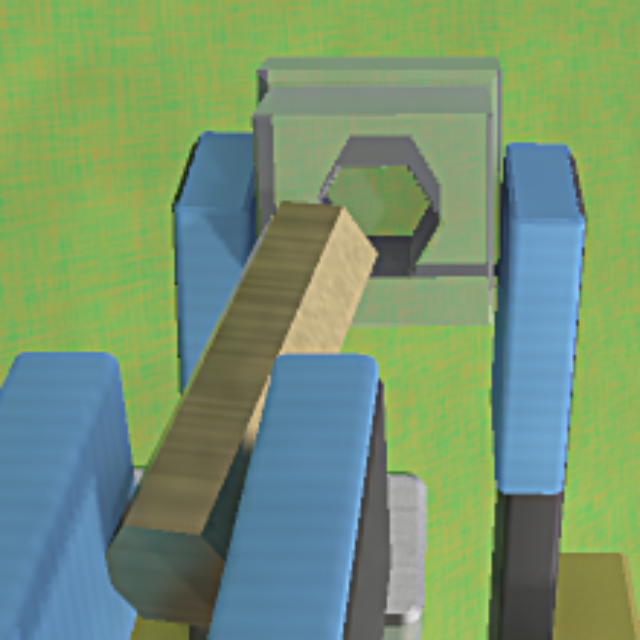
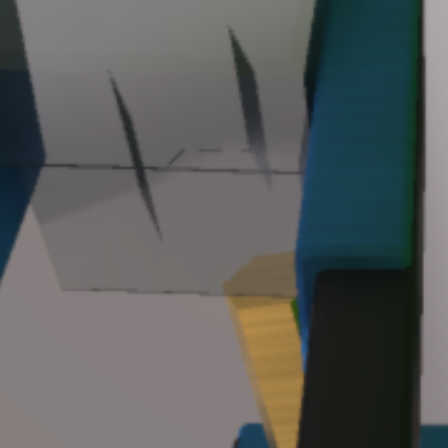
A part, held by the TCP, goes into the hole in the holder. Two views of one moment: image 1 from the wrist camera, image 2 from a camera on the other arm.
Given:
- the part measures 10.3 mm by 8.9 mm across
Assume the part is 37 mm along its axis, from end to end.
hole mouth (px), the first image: [374, 223]
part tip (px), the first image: [316, 247]
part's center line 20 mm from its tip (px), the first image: [246, 407]
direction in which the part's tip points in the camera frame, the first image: [0.16, -0.61, 0.78]
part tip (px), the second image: [272, 278]
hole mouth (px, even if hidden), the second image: [208, 199]
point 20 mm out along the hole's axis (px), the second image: [233, 319]
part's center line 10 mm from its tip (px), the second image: [296, 363]
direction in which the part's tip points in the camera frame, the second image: [-0.20, -0.92, -0.33]
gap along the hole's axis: 14.3 mm
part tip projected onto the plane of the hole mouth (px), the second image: [257, 189]
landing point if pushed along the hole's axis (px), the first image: [327, 210]
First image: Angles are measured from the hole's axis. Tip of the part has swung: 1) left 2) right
2
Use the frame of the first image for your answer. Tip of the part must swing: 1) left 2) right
1
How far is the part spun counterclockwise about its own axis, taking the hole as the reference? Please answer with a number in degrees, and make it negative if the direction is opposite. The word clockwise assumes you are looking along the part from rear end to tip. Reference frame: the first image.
-1
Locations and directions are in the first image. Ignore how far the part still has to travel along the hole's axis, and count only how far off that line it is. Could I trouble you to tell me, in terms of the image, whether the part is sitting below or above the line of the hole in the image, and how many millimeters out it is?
Above, 1.2 mm
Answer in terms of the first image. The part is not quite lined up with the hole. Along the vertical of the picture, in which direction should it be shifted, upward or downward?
Downward
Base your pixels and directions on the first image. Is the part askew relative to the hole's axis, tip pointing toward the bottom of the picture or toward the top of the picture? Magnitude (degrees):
up, 23°
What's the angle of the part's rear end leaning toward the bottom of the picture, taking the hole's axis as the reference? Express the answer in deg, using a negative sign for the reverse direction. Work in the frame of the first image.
23
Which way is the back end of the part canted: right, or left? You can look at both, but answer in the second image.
It's canted right.
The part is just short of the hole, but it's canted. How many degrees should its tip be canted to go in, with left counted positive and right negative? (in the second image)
-5°
